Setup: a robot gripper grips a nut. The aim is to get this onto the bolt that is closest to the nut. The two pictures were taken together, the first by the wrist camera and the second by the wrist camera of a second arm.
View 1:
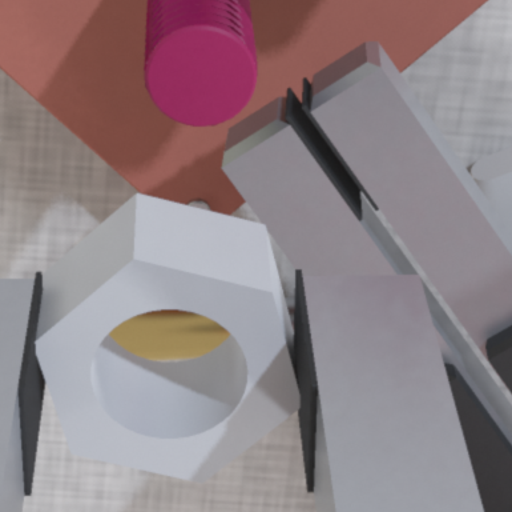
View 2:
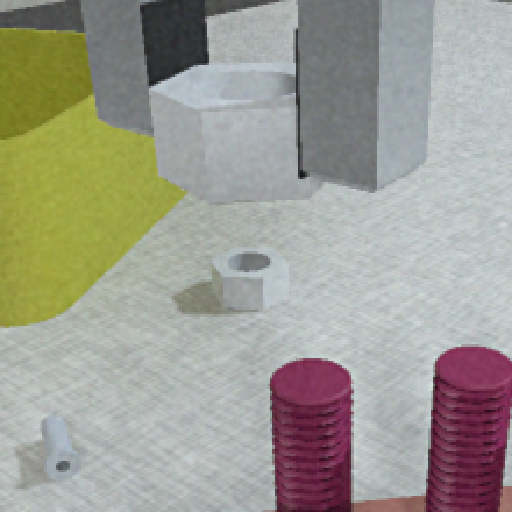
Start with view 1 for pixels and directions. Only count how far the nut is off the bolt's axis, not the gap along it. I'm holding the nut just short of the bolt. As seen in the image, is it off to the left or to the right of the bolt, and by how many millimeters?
To the left, 4.3 mm
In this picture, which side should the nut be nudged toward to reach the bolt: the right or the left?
It should be nudged toward the right.
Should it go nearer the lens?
Yes
